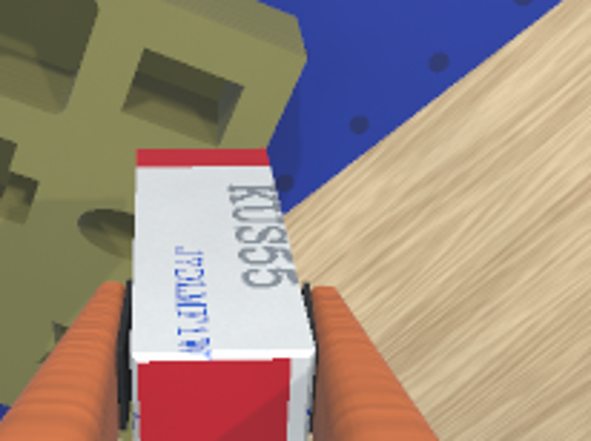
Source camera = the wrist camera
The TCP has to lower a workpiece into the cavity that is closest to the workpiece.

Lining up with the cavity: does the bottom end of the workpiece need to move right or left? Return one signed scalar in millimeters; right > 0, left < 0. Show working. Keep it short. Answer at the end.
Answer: Tip at [201, 185], cavity at [182, 99]
Gap along the axis ≈ 49.4 mm
Pushed straight in, it lands at [202, 97]
Its miss has a component of 20.5 px right
Scale that way ≈ 4.12 px/mm
Offset = 20.5 / 4.12 = 5.0 mm
Answer: -5.0
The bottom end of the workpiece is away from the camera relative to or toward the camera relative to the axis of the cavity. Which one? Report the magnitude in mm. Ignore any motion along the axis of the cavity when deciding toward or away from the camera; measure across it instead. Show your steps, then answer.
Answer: Tip at [201, 185], cavity at [182, 99]
Gap along the axis ≈ 49.4 mm
Pushed straight in, it lands at [202, 97]
Its miss has a component of 2.8 px toward the camera
Scale that way ≈ 3.92 px/mm
Offset = 2.8 / 3.92 = 0.7 mm
Answer: 0.7 mm toward
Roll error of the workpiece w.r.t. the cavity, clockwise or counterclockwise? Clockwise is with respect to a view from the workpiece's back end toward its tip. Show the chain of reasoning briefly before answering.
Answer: Across its tip, its midline runs from [142, 186] to [259, 184]
Matched to the cavity, that would run from [145, 166] to [254, 203]
So it's rolled about 21° counterclockwise
Answer: Counterclockwise
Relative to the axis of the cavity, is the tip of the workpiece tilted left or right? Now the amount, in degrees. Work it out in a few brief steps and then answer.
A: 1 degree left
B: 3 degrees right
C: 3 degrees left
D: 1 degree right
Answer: Tip at [201, 185]
50 mm back along its center line: [214, 322]
If it were straight, that would be at [198, 323]
The difference has a component of 16.4 px right
At about 6.37 px/mm, that's 16.4 / 6.37 = 2.6 mm
Its back end leans asin(2.6 / 50) = 3° that way, so its tip points left
Answer: C
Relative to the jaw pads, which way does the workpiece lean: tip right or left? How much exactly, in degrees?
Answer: 4 degrees left
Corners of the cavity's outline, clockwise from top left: [144, 47], [244, 86], [218, 147], [120, 111]
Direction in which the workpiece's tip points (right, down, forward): [-0.06, -0.53, 0.85]
